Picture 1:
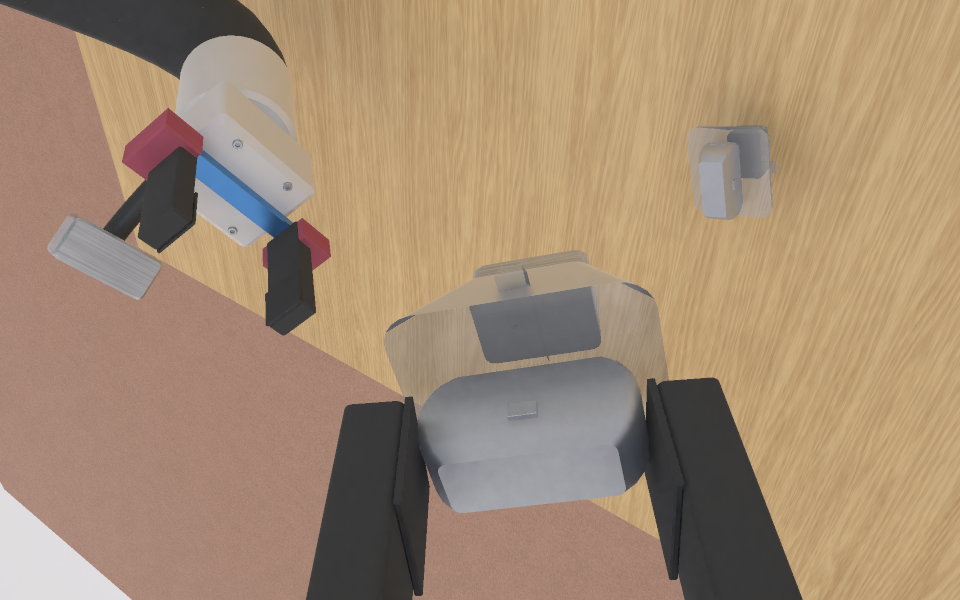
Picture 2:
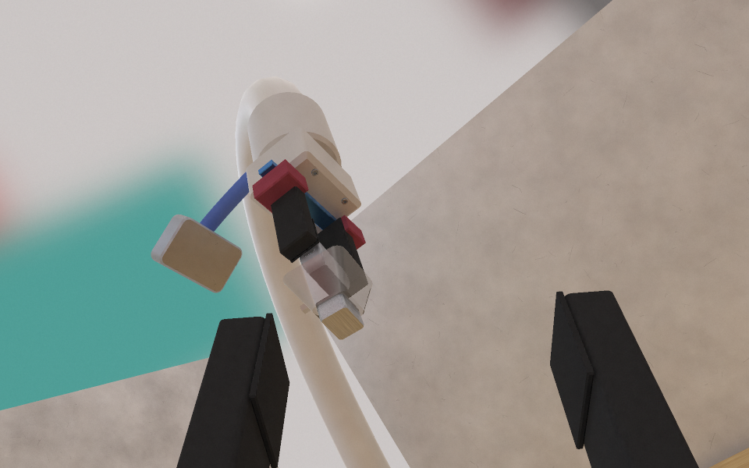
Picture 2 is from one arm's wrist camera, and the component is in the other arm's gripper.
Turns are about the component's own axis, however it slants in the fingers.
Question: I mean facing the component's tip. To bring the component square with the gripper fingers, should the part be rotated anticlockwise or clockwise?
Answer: anticlockwise
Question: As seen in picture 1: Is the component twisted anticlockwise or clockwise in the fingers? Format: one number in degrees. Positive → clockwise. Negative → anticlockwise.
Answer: -8
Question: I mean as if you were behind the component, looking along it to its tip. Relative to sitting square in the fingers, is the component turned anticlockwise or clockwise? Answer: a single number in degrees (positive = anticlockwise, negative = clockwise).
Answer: 8
